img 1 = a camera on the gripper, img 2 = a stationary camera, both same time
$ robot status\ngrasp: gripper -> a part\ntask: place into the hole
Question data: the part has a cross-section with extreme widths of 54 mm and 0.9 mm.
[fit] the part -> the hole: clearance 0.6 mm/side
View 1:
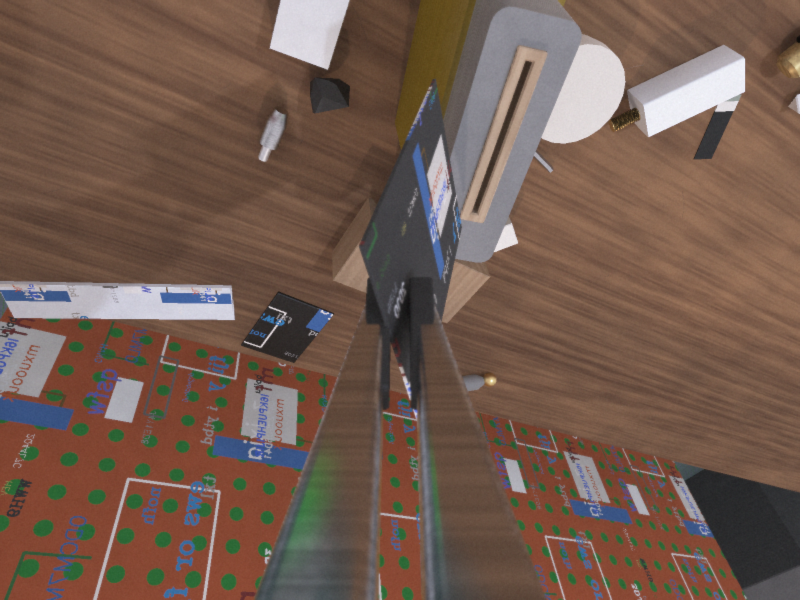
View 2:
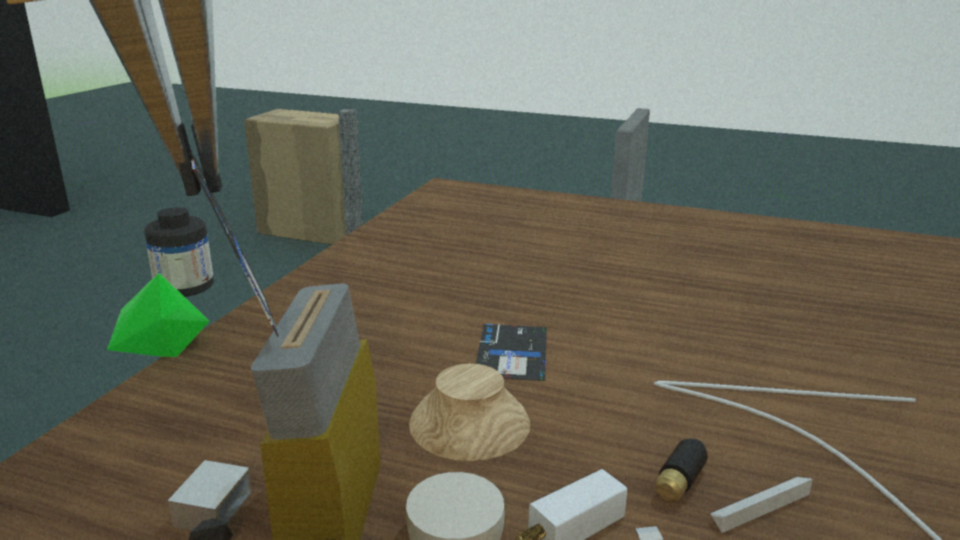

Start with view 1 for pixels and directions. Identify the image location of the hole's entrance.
(499, 145)
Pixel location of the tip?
(448, 159)
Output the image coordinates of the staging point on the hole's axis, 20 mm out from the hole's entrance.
(507, 175)
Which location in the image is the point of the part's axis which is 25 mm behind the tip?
(437, 199)
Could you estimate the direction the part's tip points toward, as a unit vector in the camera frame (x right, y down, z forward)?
[0.21, -0.66, 0.72]
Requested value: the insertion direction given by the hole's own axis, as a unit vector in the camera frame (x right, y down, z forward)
[0.02, -0.67, 0.74]
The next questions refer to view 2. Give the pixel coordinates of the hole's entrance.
(307, 315)
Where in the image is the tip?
(271, 316)
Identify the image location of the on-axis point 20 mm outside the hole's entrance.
(299, 279)
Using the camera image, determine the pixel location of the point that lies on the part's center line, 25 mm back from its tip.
(249, 273)
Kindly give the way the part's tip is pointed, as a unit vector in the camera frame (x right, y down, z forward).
[0.31, 0.86, 0.41]
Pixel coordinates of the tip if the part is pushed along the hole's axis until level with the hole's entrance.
(273, 324)
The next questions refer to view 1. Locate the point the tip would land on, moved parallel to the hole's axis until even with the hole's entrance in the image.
(448, 154)
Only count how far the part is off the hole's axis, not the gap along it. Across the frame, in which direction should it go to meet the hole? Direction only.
right
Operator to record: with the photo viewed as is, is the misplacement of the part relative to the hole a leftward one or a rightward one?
Leftward
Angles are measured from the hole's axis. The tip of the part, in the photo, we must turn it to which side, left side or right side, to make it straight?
left
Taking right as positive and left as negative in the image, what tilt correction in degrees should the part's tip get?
-10.8°
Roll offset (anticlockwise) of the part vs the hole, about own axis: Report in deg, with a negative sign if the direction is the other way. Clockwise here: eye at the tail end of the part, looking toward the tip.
24.9
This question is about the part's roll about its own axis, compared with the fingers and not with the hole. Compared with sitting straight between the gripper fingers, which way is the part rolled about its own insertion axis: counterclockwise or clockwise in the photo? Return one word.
counterclockwise
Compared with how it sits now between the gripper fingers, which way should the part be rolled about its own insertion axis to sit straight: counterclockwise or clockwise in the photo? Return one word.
clockwise
